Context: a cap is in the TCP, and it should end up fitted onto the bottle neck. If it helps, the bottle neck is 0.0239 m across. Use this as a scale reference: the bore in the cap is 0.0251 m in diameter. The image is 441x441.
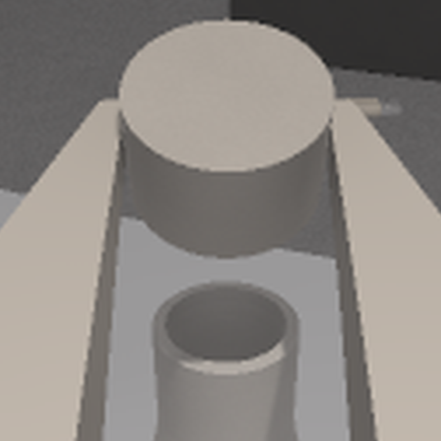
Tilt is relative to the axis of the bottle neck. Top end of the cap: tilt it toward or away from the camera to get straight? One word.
away
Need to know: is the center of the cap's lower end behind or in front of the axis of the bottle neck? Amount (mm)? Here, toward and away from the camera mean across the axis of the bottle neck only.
Behind, 0.1 mm
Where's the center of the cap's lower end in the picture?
(225,180)
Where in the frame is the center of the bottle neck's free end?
(225,322)
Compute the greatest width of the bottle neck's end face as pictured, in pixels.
142 px
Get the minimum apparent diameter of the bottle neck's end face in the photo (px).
88 px
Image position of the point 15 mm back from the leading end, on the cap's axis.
(226,108)
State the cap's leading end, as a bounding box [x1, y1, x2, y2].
[130, 111, 320, 259]
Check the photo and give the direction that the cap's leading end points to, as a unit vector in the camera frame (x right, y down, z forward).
[-0.01, 0.72, 0.69]
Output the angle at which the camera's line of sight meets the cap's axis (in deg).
39 degrees
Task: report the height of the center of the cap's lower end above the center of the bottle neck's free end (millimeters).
26.3 mm
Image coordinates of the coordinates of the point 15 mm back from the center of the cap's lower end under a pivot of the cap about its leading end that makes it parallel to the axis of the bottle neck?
(225,84)
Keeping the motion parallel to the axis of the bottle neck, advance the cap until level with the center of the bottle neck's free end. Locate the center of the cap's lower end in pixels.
(226,322)
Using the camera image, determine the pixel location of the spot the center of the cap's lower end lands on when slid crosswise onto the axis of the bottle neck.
(225,180)
